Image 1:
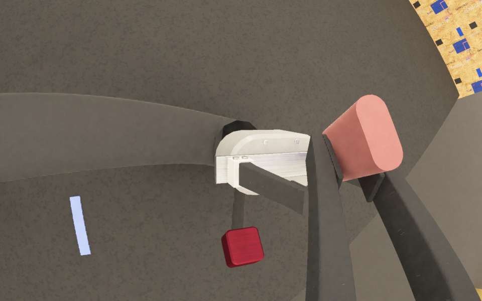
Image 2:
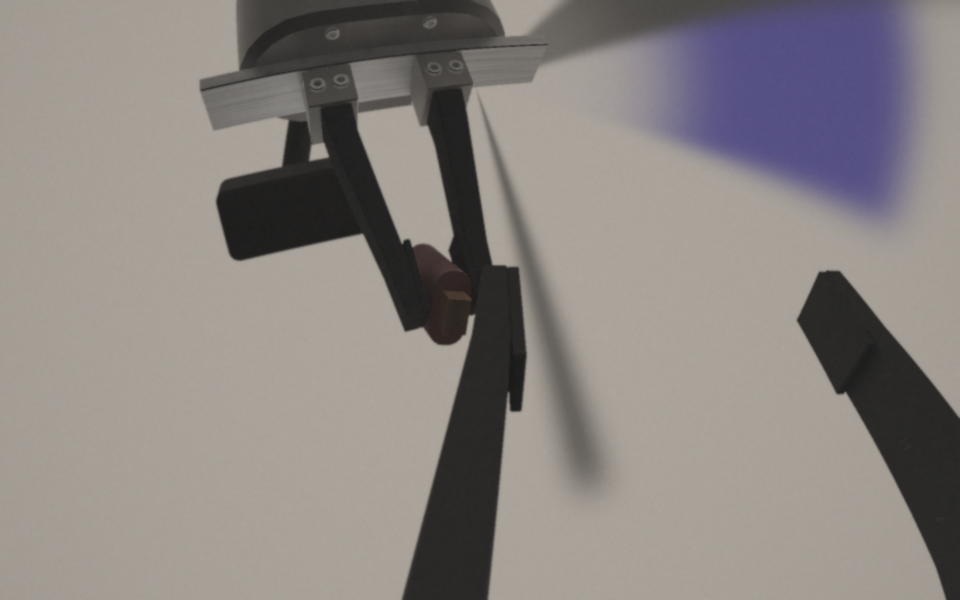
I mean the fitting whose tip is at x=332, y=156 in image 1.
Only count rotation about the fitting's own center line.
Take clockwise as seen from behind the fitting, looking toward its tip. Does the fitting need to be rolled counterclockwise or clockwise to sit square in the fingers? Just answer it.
Clockwise

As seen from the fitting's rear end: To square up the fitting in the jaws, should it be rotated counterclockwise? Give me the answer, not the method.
No

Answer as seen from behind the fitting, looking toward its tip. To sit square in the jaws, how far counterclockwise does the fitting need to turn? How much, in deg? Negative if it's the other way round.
-16

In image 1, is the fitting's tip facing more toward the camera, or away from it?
Away
